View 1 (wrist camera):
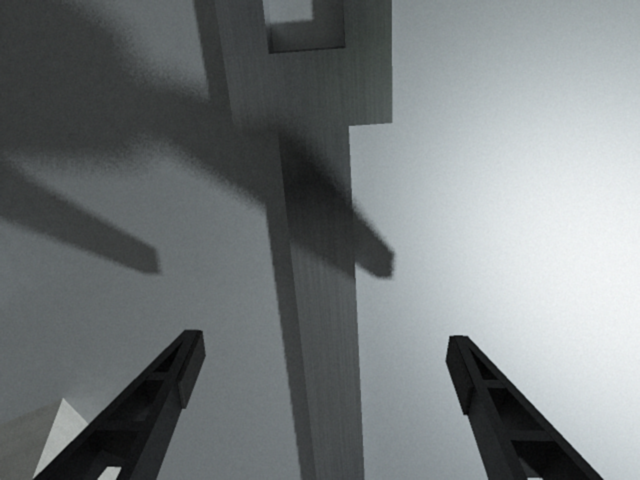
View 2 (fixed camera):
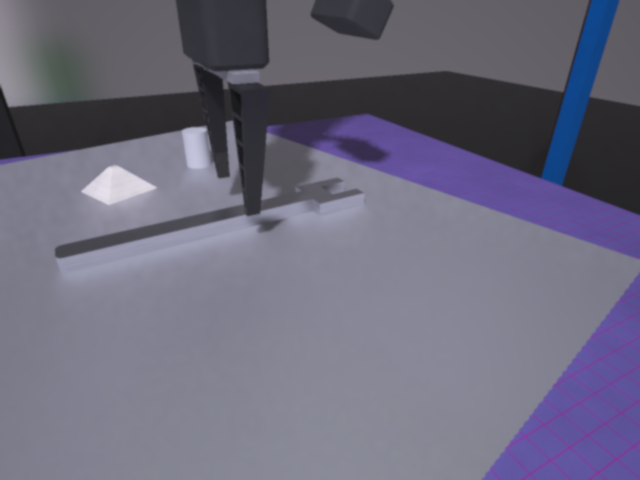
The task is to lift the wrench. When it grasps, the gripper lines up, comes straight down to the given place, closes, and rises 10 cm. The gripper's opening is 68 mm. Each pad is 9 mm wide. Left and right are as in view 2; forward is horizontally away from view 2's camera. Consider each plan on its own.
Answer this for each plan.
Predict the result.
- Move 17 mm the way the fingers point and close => It's held firmly, and lifts cleanly.
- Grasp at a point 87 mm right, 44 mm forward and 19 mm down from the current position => It swings in the fingers, since they grip too far from its center of mass.
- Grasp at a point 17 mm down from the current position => It's held firmly, and lifts cleanly.
